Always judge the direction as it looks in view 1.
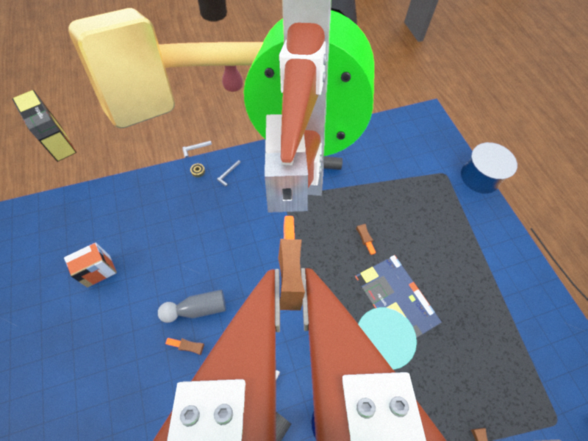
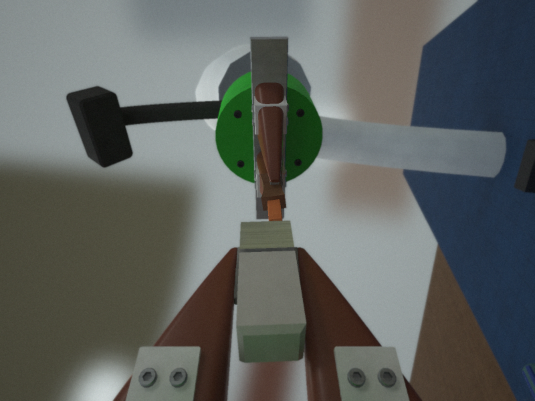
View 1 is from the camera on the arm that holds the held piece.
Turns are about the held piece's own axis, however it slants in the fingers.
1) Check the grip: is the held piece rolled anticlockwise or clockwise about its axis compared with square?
clockwise
